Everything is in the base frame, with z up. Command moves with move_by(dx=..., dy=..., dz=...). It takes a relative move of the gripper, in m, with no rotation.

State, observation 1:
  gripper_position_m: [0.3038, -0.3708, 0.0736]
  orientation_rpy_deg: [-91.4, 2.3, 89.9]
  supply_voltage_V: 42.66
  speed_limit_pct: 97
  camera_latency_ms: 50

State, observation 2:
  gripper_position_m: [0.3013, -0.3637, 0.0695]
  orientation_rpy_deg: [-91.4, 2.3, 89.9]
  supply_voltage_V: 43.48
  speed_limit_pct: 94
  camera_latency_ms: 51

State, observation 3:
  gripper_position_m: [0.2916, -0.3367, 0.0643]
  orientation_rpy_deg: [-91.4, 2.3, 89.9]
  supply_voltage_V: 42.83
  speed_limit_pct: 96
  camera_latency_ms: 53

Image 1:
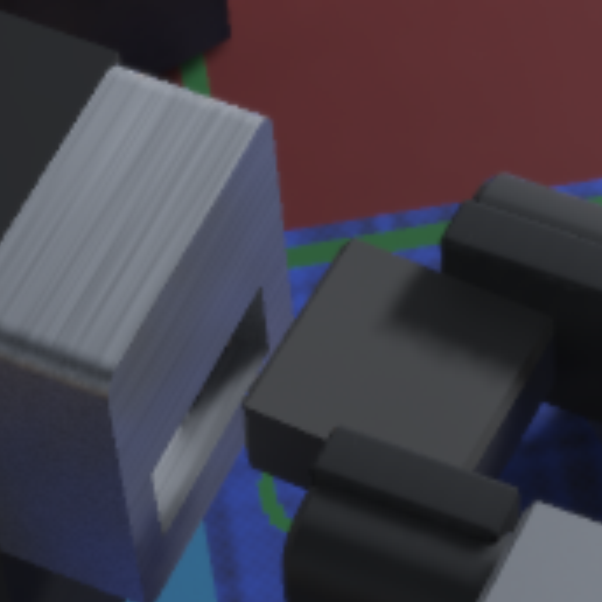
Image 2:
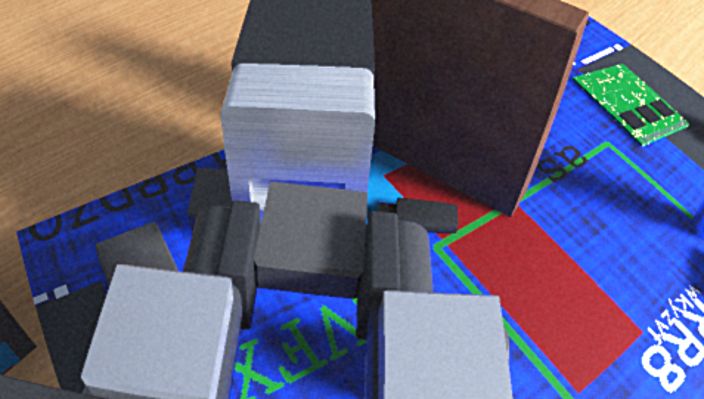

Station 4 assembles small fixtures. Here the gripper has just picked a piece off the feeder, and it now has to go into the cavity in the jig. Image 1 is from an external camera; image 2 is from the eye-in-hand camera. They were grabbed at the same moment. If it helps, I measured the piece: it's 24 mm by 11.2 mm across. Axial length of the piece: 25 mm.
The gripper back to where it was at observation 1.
move_by(dx=0.0122, dy=-0.0341, dz=0.0093)
